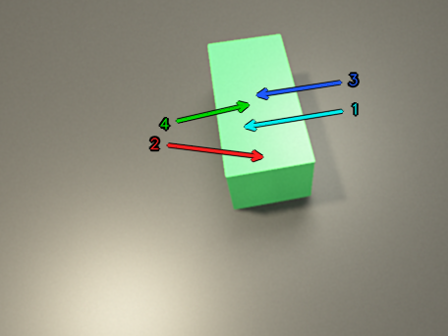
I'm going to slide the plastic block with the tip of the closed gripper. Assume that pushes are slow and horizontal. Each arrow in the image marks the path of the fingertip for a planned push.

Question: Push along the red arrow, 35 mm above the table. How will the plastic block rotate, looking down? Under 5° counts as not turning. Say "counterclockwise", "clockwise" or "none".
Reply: counterclockwise
